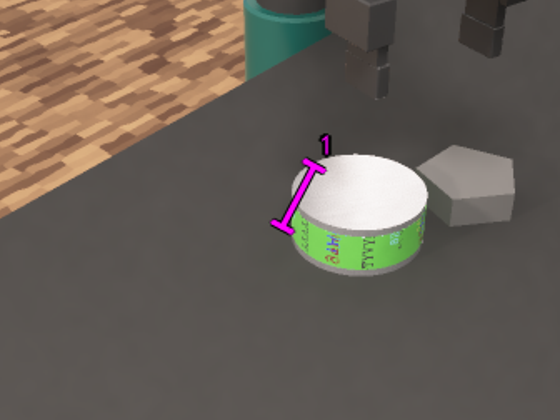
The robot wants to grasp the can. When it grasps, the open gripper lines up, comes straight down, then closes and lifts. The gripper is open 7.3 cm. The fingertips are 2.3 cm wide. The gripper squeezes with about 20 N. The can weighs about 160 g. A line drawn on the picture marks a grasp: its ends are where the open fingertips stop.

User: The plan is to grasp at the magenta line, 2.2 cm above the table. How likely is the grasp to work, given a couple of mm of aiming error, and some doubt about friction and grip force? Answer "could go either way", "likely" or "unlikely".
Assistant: unlikely
